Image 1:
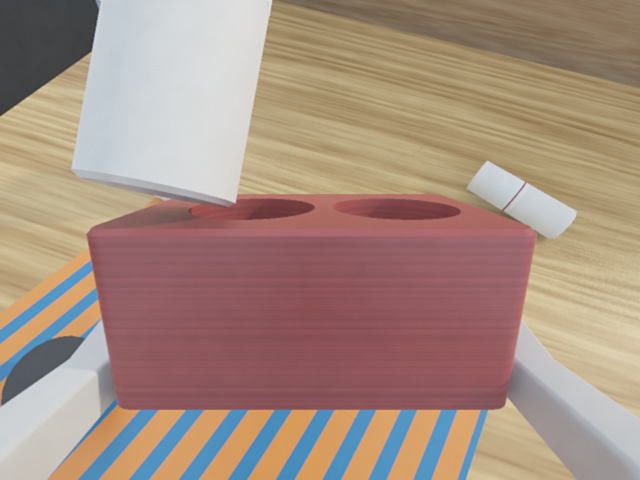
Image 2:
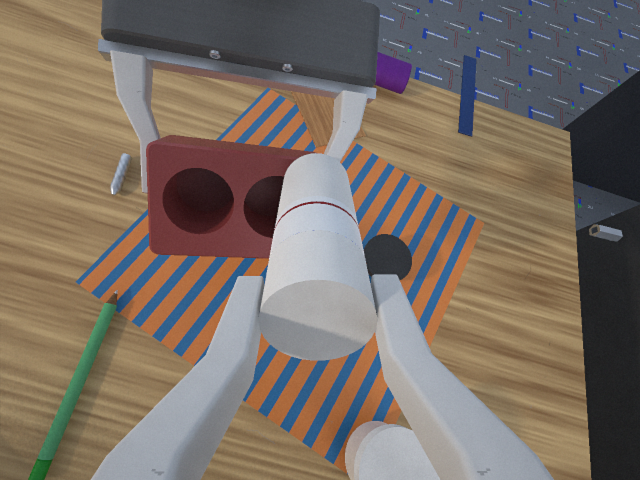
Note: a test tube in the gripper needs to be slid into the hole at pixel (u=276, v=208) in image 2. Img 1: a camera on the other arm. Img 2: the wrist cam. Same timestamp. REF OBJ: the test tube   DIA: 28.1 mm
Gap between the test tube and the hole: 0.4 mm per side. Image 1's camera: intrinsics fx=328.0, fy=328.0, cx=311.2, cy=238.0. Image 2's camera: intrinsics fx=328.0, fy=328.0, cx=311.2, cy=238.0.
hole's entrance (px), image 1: x=253, y=207
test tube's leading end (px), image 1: x=160, y=194
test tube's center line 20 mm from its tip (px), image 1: x=178, y=91
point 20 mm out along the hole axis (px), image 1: x=249, y=116
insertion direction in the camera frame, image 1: [0.00, 0.97, 0.26]
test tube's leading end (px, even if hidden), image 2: x=316, y=183
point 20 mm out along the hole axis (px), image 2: x=282, y=221
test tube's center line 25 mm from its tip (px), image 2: x=316, y=212
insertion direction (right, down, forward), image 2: [-0.21, -0.36, 0.91]
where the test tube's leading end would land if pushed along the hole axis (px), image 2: x=313, y=181
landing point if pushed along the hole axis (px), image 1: x=163, y=218

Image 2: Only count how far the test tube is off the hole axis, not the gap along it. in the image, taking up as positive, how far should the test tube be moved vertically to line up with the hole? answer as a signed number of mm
-11.1 mm

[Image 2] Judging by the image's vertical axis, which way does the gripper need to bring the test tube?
Down

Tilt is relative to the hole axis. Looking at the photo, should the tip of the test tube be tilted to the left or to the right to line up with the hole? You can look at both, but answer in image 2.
To the left.

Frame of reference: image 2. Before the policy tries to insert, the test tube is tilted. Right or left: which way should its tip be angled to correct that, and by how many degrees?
Left, 12 degrees

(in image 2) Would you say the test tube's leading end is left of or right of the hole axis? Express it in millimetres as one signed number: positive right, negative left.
17.1

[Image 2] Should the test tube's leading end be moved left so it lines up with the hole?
yes

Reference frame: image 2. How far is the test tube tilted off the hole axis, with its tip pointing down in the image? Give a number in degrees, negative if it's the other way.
-13

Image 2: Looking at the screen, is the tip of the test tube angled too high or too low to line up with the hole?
Too high

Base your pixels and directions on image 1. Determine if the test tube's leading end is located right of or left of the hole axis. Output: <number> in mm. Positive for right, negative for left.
-18.6
